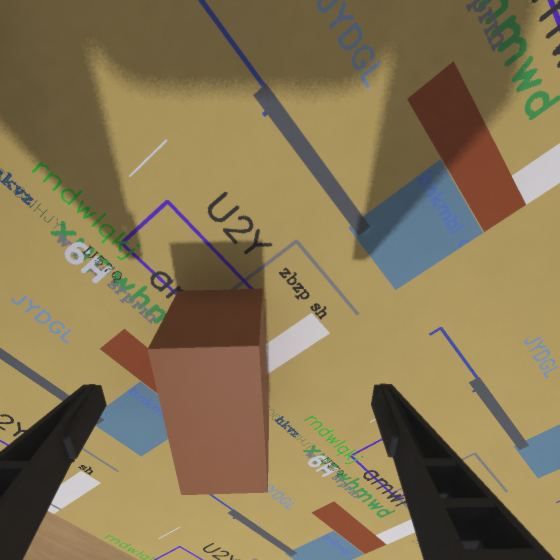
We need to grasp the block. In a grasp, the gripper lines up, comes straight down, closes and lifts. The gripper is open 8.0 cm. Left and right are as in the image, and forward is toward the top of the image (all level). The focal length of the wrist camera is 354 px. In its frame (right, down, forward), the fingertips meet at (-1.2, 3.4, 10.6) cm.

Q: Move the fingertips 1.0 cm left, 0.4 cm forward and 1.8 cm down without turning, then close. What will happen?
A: It's held firmly, and lifts cleanly.

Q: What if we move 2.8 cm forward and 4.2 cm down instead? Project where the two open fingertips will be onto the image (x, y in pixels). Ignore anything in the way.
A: (137, 253) and (352, 255)
